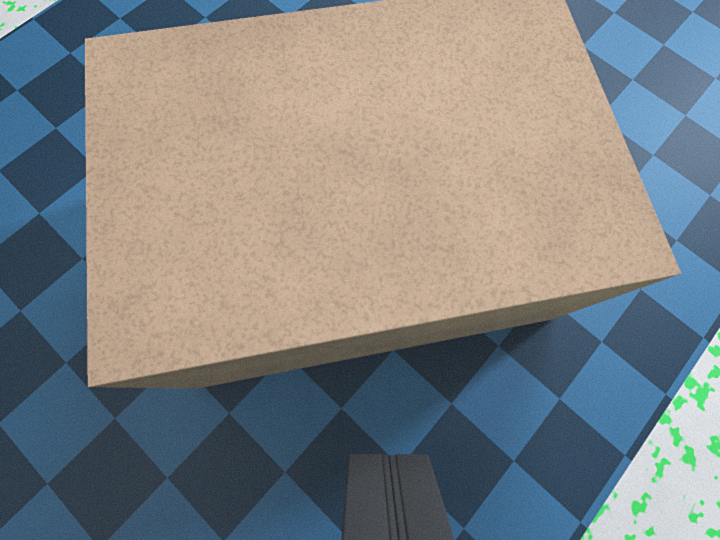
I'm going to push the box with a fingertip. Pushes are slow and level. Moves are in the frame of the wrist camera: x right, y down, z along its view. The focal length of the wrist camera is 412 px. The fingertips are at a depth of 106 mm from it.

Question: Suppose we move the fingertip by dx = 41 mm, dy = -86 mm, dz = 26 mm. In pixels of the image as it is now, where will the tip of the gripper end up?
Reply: [508, 179]

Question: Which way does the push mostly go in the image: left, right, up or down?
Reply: up

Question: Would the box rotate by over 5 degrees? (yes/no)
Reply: yes
